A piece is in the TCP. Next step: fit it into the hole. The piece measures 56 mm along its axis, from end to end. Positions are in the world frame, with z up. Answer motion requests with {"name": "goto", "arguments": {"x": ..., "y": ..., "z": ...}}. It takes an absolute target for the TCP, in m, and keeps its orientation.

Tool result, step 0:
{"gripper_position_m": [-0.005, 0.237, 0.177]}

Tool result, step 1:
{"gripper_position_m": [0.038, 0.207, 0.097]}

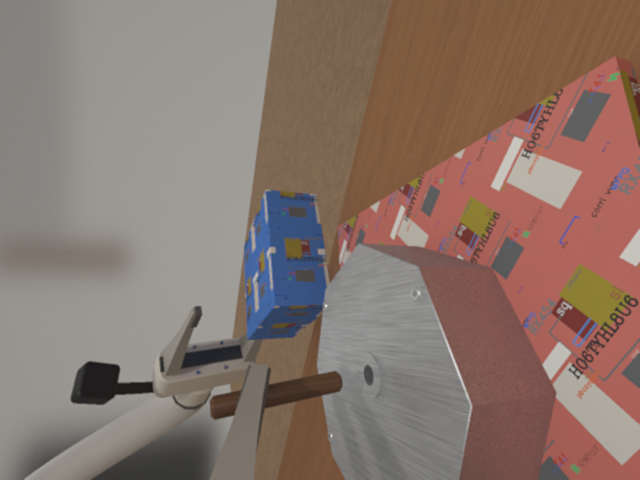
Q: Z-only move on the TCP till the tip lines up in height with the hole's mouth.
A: {"name": "goto", "arguments": {"x": 0.038, "y": 0.207, "z": 0.084}}

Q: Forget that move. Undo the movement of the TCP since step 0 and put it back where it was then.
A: {"name": "goto", "arguments": {"x": -0.005, "y": 0.237, "z": 0.177}}
